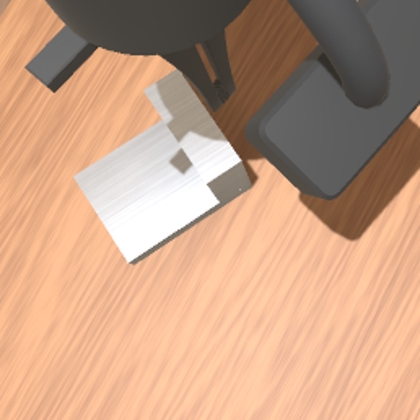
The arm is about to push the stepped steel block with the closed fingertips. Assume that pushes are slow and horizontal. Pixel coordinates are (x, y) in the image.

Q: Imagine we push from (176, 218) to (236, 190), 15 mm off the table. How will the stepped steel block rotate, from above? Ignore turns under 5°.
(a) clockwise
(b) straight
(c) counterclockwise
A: c

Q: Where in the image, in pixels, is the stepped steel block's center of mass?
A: (180, 161)

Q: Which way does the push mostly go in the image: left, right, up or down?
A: right
